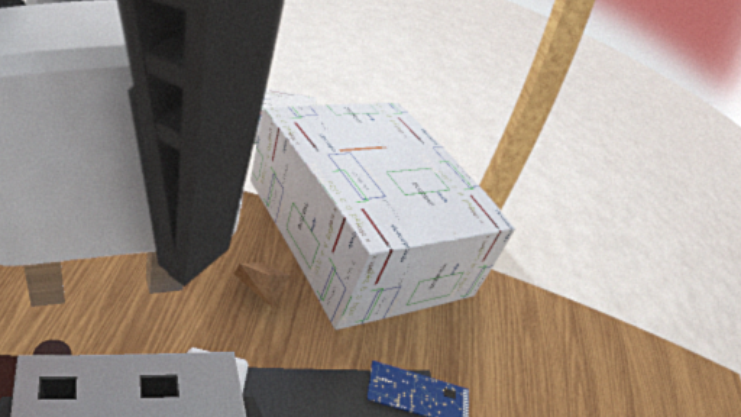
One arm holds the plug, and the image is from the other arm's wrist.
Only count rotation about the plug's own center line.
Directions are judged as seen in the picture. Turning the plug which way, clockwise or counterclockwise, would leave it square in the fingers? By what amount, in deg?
32° counterclockwise
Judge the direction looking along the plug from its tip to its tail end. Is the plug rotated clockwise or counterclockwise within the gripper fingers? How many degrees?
32° counterclockwise
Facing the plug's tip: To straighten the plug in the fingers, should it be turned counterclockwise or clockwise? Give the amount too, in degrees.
32° clockwise
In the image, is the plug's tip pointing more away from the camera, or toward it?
away
